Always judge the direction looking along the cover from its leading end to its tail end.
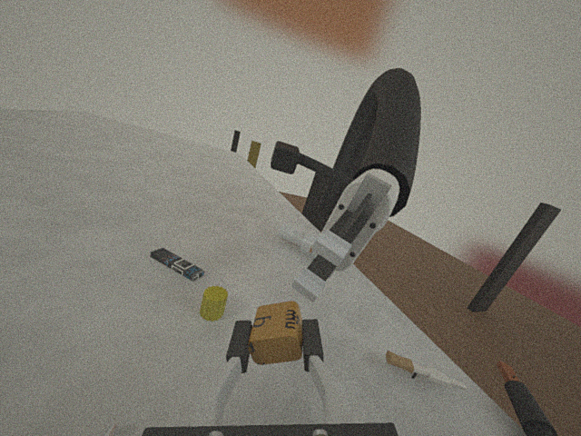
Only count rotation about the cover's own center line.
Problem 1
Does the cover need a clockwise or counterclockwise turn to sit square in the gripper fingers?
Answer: counterclockwise

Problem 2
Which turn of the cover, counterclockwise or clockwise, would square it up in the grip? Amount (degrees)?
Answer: counterclockwise, 13 deg
